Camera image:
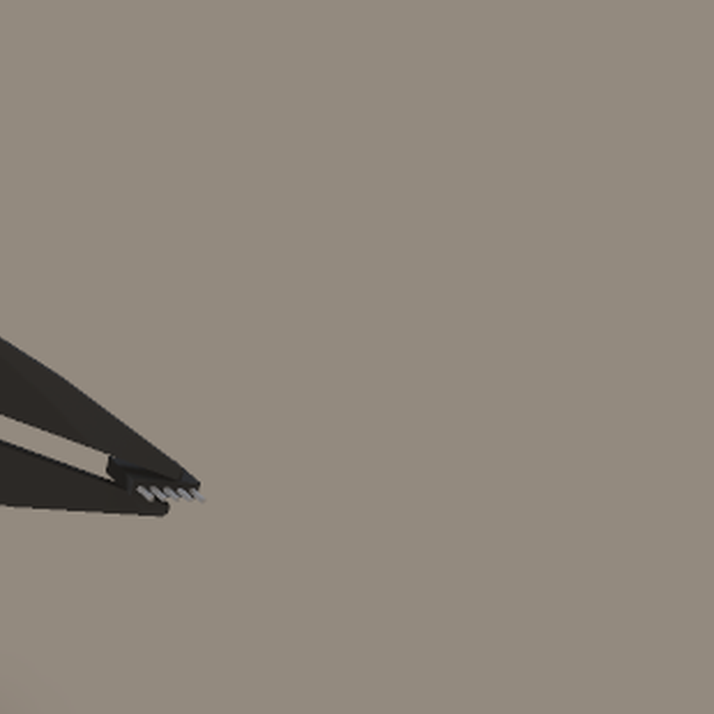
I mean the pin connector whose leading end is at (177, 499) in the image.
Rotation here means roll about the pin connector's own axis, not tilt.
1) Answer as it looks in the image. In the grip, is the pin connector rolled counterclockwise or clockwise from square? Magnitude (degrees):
13° counterclockwise
